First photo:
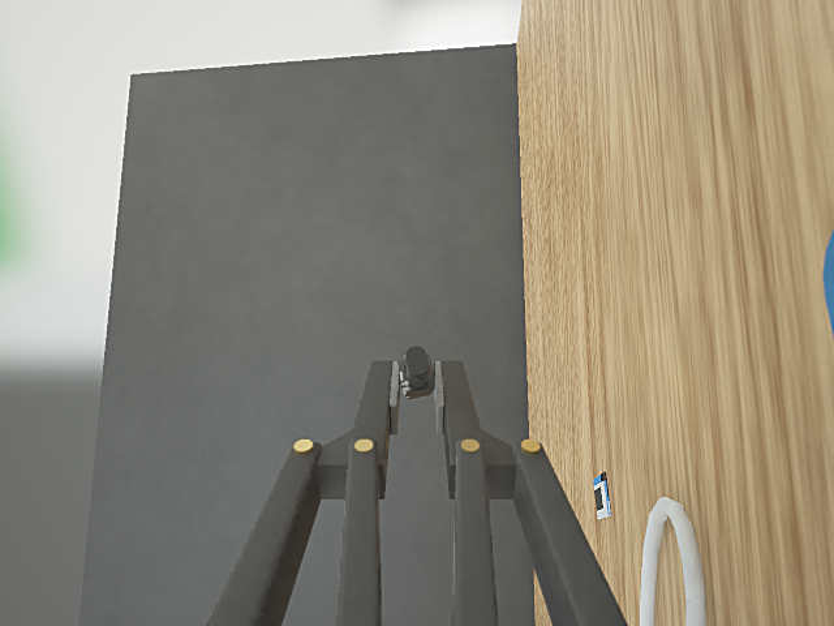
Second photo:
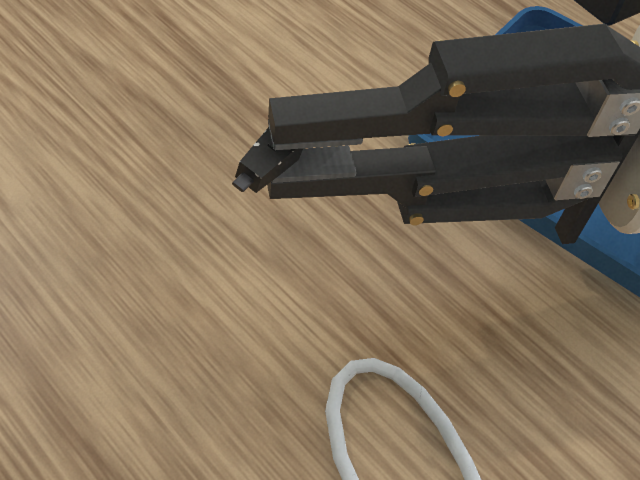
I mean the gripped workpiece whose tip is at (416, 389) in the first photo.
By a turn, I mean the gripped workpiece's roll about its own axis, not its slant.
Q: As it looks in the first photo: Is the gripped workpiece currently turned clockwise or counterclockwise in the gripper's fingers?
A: counterclockwise
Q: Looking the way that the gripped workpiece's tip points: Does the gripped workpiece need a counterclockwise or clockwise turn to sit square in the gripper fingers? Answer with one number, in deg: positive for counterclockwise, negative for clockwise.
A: -12
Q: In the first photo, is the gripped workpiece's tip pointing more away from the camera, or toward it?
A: away
